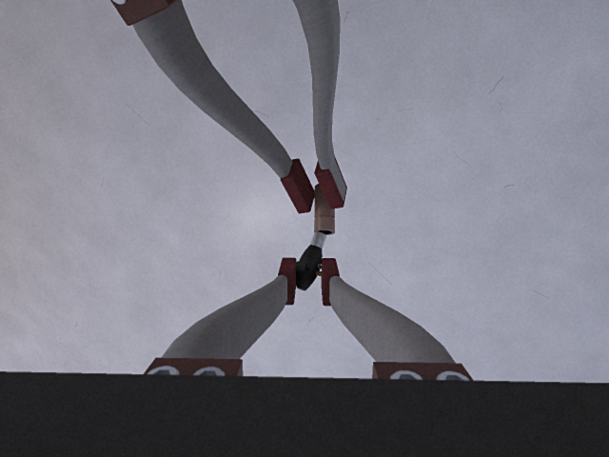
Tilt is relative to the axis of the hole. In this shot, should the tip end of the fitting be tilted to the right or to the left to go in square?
It should be tilted to the left.

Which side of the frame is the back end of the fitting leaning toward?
Left

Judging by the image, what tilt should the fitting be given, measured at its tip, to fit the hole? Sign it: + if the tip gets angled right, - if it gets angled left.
-18°

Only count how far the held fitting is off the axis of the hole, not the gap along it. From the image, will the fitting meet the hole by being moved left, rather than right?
No

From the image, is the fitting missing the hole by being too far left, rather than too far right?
Yes
